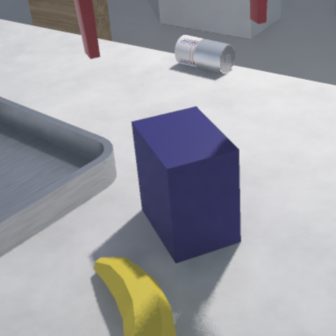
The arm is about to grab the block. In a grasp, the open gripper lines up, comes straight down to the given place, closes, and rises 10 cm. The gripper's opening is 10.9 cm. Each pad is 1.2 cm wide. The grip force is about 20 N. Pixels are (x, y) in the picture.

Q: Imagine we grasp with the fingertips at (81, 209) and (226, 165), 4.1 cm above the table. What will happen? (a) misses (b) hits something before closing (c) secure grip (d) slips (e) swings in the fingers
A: c
